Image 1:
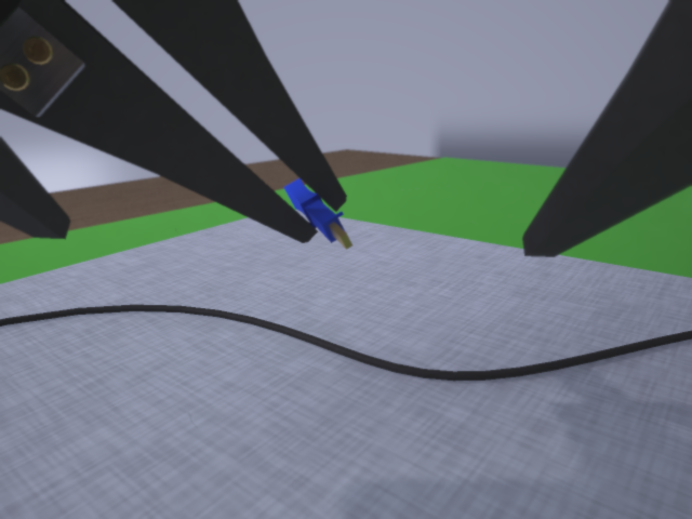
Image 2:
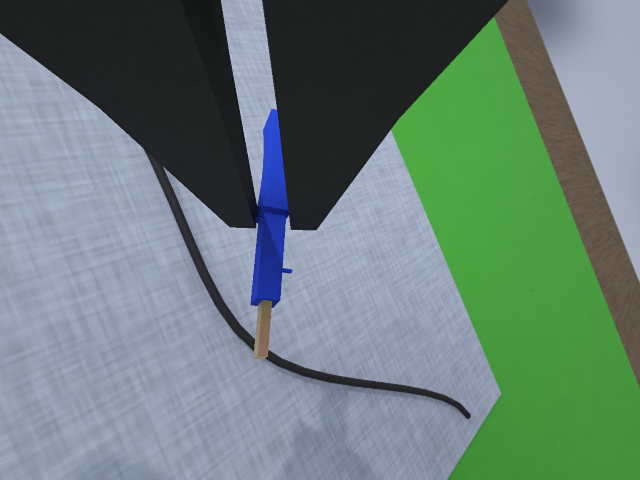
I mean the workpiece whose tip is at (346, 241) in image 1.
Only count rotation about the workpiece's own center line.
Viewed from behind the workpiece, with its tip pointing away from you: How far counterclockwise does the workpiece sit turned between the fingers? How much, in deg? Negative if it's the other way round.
+18.4
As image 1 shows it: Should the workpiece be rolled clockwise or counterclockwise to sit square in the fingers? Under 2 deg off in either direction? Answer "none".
Counterclockwise
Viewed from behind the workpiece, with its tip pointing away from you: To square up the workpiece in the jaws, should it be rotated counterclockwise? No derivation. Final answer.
No
